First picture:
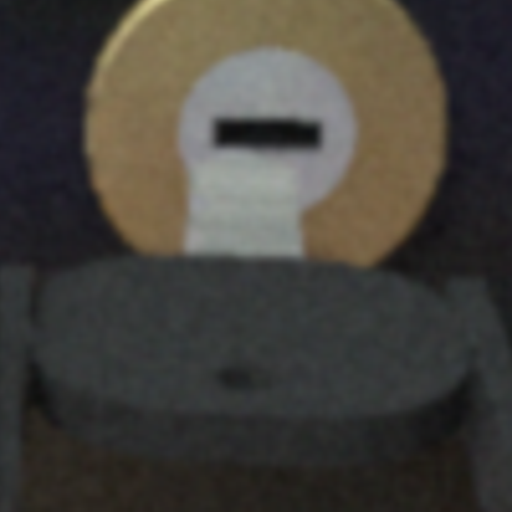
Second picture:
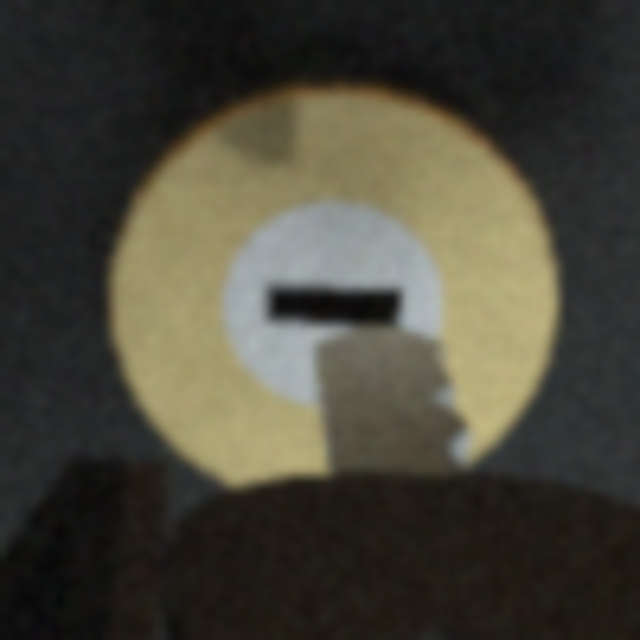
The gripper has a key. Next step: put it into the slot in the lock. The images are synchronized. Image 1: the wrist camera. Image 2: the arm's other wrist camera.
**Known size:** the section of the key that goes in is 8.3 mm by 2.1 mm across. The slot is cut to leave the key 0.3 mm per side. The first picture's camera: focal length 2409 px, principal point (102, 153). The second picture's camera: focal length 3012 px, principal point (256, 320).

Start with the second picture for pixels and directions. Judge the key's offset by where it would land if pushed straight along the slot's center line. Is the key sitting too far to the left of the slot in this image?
No
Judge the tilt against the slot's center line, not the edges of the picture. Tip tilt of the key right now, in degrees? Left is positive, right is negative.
+2°
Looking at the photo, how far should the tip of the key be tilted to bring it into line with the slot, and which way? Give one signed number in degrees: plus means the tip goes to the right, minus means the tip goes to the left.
2°
